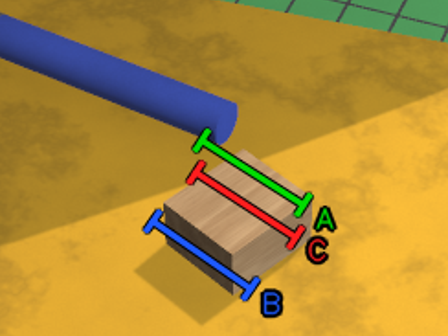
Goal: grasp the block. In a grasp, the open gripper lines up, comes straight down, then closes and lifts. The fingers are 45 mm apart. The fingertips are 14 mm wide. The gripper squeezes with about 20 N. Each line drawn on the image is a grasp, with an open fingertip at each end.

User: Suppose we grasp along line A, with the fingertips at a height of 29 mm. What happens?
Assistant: The fingers miss it, and close on air.
